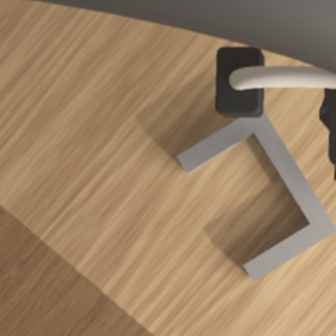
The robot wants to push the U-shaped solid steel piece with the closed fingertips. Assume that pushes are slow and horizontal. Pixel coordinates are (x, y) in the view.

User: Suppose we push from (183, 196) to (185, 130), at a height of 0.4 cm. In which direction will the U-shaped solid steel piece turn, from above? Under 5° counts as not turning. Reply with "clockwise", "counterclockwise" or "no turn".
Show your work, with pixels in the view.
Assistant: In the view, it goes mostly up.
The center of mass is at (268, 186).
The push's line passes left of the center of mass.
Pushing up, left of the center of mass, turns it clockwise.
Answer: clockwise
